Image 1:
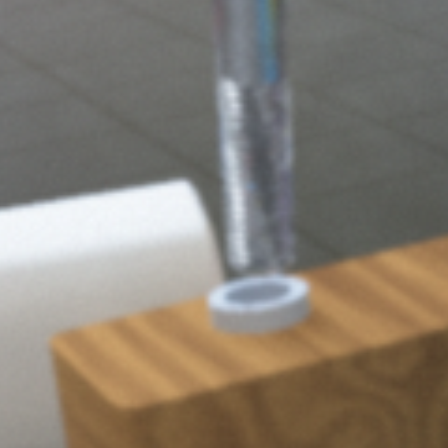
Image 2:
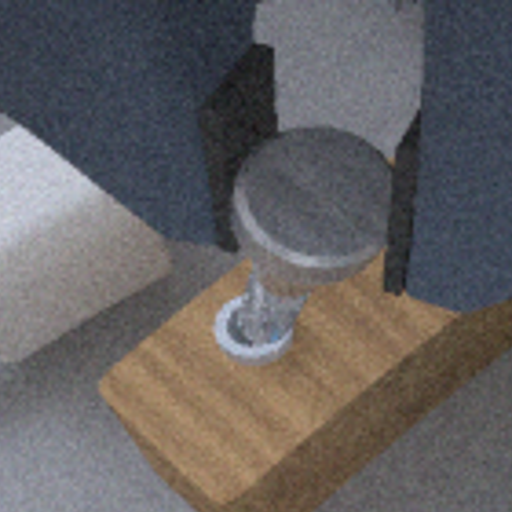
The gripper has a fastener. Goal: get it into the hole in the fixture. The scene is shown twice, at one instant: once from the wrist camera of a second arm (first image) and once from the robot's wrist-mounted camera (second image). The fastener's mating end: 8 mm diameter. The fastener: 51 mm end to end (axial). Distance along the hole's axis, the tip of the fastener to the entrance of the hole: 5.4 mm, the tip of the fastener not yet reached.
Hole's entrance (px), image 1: [257, 293]
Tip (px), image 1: [261, 257]
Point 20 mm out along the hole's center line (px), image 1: [235, 132]
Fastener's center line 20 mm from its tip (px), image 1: [254, 115]
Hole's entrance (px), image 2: [253, 324]
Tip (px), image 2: [264, 319]
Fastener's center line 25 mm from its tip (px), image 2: [285, 271]
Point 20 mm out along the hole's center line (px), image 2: [235, 252]
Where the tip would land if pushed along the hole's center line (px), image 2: [268, 337]
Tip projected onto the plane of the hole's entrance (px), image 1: [267, 300]
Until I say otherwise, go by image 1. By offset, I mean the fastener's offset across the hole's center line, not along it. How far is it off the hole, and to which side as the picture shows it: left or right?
1.0 mm to the right
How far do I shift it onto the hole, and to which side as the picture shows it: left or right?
1.0 mm to the left
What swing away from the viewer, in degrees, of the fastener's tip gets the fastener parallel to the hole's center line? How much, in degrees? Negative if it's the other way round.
-20
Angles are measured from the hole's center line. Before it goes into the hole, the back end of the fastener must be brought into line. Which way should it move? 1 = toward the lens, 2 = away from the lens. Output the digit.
2
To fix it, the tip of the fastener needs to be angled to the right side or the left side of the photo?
It needs to be angled to the right side.
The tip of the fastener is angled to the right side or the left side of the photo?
It is angled to the left side.
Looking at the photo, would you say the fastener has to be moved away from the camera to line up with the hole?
Yes
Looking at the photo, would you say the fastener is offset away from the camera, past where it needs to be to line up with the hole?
No
